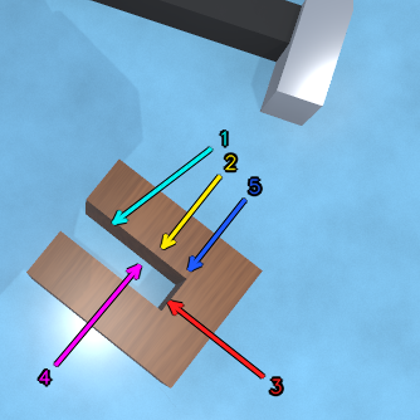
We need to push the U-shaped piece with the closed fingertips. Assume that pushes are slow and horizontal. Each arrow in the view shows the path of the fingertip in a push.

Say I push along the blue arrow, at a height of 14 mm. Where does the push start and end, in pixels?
From (244, 200) to (190, 268)

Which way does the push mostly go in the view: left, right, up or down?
down

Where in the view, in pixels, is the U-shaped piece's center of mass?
(145, 279)

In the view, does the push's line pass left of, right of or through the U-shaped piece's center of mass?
Right of it

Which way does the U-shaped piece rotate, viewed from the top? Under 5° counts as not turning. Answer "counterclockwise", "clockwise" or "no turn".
clockwise
